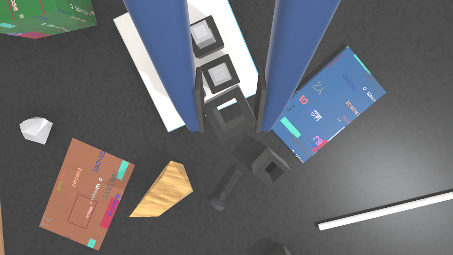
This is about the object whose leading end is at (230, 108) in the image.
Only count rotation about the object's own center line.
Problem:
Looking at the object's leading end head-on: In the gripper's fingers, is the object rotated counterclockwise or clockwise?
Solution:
Clockwise
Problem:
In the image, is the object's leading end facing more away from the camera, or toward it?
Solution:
Away
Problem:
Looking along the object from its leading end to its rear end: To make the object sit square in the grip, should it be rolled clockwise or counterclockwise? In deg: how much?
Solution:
Counterclockwise, 28 degrees
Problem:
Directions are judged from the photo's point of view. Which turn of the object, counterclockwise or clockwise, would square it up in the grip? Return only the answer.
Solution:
Clockwise
